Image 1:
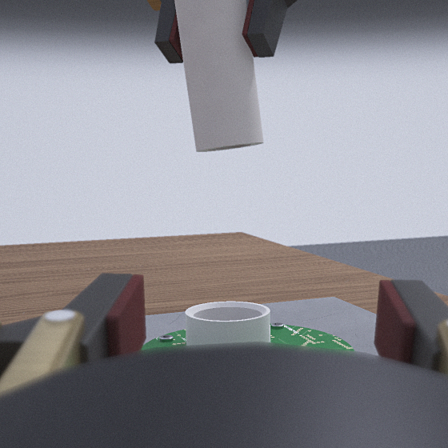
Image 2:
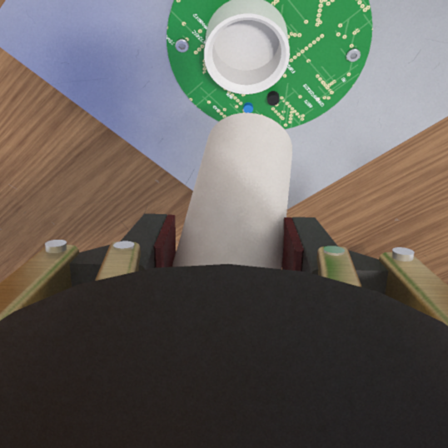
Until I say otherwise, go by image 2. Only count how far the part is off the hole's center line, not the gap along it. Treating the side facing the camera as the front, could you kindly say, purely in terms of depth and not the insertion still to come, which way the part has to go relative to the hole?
Toward the back
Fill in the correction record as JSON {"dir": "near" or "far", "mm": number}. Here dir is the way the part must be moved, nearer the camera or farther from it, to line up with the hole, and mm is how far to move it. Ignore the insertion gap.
{"dir": "far", "mm": 5}
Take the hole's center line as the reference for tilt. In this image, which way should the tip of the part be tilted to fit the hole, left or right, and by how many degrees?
Left, 7 degrees
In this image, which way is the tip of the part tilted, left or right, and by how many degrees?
Right, 7 degrees
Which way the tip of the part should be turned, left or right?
It should be turned to the left.
